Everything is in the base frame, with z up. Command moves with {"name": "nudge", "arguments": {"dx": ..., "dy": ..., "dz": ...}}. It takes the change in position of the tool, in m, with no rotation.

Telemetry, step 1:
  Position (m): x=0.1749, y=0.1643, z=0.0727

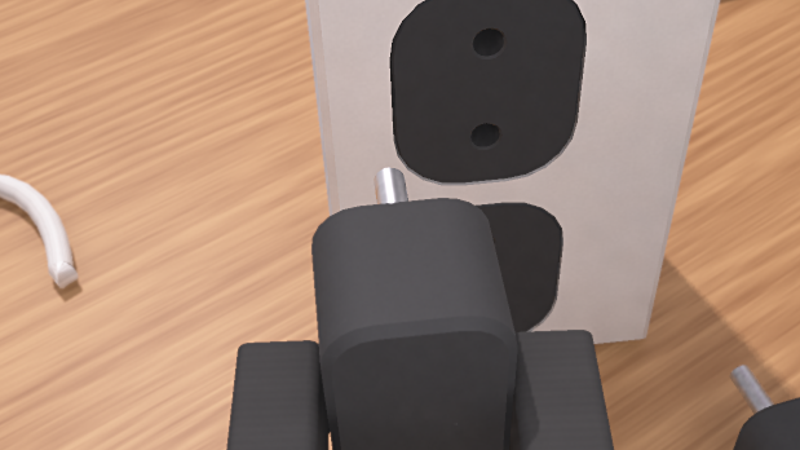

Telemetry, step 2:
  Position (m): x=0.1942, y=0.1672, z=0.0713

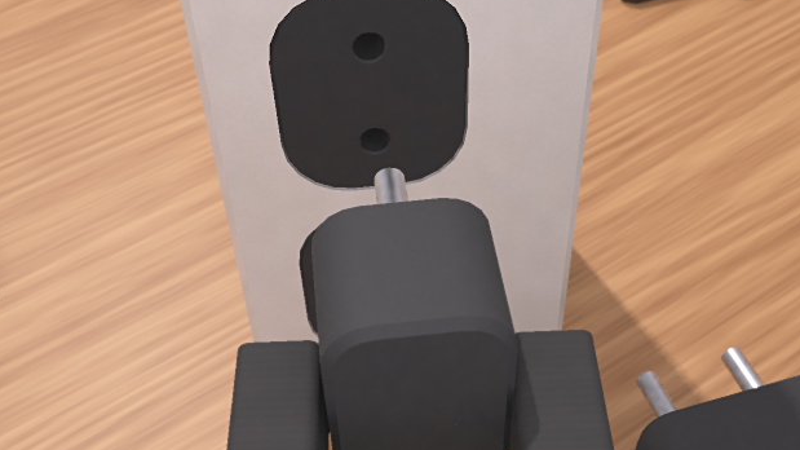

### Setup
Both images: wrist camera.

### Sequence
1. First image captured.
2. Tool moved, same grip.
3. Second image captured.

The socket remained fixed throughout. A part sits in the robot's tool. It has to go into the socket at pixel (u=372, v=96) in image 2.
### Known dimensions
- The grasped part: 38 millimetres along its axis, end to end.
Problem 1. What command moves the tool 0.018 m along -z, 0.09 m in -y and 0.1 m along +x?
{"name": "nudge", "arguments": {"dx": 0.1000, "dy": -0.0900, "dz": -0.0180}}
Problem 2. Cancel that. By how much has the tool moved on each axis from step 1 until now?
x=0.0193, y=0.0029, z=-0.0014
